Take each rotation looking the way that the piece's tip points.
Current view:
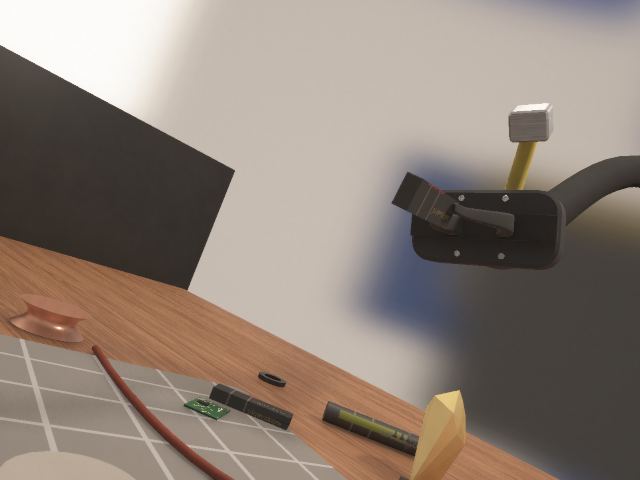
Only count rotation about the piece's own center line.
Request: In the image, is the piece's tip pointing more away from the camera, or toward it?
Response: Toward
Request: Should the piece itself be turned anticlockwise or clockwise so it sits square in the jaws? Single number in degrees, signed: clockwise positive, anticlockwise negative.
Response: 24
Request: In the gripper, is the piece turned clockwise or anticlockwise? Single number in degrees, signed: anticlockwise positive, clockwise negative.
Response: 24
